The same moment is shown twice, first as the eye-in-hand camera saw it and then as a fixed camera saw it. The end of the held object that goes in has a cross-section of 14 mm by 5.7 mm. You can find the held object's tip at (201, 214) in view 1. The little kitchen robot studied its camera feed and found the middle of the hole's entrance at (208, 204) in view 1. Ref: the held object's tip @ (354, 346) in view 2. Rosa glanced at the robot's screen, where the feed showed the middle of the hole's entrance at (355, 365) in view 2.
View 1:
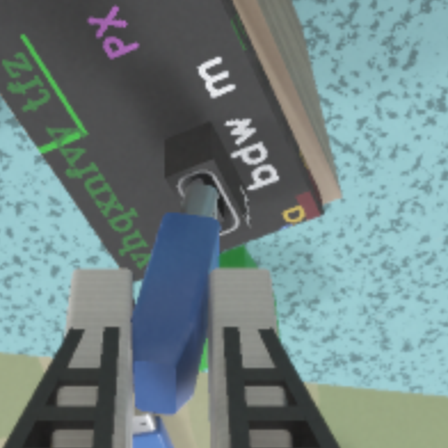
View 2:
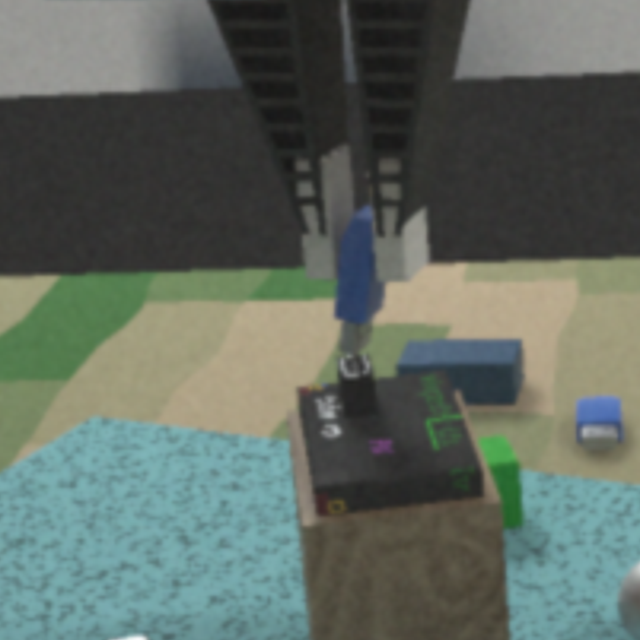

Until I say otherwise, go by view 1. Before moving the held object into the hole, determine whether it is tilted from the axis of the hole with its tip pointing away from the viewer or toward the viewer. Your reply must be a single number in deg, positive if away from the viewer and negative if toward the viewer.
-1

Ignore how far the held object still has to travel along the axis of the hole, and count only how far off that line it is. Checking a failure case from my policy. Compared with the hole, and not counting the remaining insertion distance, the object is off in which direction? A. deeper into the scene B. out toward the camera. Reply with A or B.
B

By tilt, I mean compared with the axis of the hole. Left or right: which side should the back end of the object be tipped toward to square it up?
Right

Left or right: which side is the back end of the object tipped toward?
Left

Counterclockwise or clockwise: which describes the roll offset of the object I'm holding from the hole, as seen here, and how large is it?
Clockwise, 25°.

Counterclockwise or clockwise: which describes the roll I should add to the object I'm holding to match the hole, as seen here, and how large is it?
Counterclockwise, 25°.
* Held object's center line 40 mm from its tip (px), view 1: (155, 387)
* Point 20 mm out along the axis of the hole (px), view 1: (212, 276)
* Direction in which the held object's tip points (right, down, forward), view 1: [0.19, -0.67, 0.72]
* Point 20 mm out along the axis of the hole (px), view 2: (349, 299)
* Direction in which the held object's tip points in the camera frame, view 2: [-0.13, 0.93, 0.35]
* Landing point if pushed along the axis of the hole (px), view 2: (356, 369)
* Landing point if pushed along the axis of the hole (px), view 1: (200, 191)

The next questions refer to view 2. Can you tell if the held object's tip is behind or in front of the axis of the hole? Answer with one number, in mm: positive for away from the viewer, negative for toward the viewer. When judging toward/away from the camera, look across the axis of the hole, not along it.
-3.4

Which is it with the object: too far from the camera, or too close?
Too close to the camera, 3.4 mm.
